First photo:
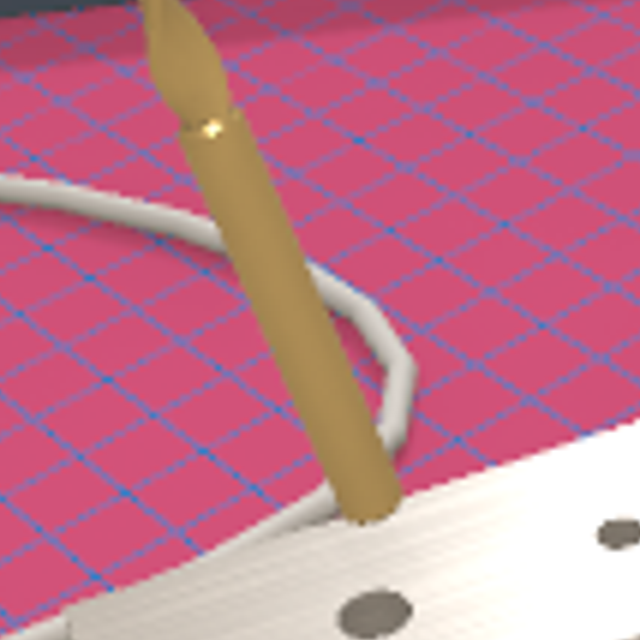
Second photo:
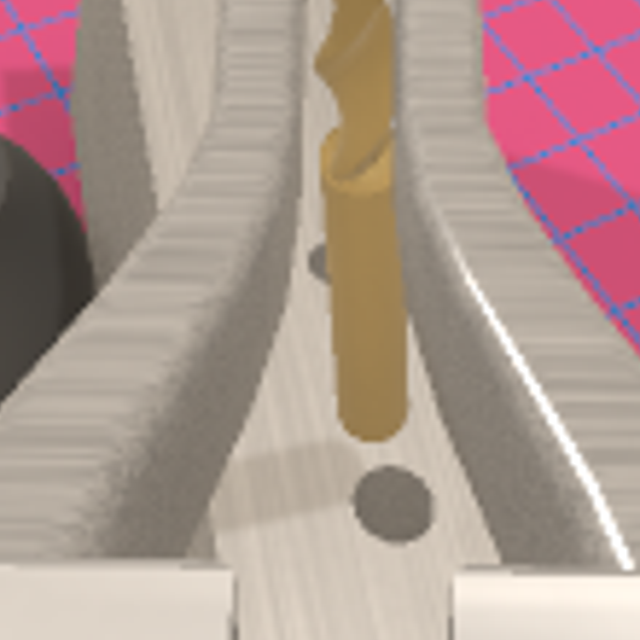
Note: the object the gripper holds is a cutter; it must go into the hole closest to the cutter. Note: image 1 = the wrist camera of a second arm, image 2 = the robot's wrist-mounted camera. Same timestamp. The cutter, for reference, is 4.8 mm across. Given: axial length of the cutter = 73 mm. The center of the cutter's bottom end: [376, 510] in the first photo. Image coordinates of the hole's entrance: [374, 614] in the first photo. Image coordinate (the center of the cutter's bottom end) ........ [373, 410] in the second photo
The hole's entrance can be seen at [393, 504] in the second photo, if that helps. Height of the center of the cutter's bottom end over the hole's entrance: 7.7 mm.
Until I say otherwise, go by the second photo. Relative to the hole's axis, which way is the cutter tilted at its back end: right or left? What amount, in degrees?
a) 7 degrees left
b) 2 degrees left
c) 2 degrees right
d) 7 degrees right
a

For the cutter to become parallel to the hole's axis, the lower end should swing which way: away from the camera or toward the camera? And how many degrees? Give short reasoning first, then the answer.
If it were straight, the cutter would be seen about 36° from end-on
It's seen about 24° from end-on
Its back end leans 36 - 24 = 12° toward the camera, so its lower end points away from the camera
So: 12 degrees toward

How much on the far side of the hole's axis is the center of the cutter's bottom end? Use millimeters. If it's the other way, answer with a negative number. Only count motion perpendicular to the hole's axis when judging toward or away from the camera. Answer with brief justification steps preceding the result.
The second photo: lower end at [373, 410], hole at [393, 504]
The first photo: lower end at [376, 510], hole at [374, 614]
Let g be the gap along the axis, d the offset away from the second photo's camera, and s the offset to the right in the second photo
s ≈ -2.8 mm
In the second photo it looks 5.1 mm out along the axis: 0.56 g + 0.83 d + 0.01 s = 5.1
In the first photo it looks 7.5 mm out along the axis: 0.78 g - 0.17 d - 0.6 s = 7.5
Solving: g = 7.7 mm, d = 1.0 mm
So: 1.0
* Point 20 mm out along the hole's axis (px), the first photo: [326, 398]
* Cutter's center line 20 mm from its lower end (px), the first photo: [275, 276]
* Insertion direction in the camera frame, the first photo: [0.13, 0.77, 0.62]
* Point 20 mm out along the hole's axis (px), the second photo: [439, 317]
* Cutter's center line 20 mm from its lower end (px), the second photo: [366, 262]
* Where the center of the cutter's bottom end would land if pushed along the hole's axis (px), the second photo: [357, 478]
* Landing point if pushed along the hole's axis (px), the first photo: [393, 589]

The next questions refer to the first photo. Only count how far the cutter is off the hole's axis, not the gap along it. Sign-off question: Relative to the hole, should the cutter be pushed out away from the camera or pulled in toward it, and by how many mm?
In toward the camera, 2.4 mm

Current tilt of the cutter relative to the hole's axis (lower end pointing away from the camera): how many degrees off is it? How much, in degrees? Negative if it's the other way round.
-10
